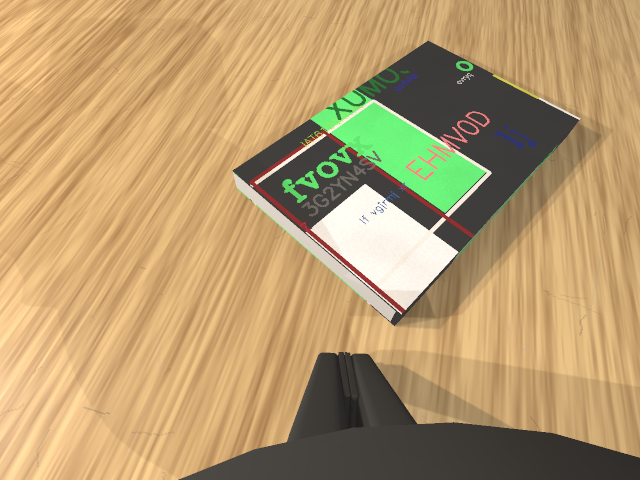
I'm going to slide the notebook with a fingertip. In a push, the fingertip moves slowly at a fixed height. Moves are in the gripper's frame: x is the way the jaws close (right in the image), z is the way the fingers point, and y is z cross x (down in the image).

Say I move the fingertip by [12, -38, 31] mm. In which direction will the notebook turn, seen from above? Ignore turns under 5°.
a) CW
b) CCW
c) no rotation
c
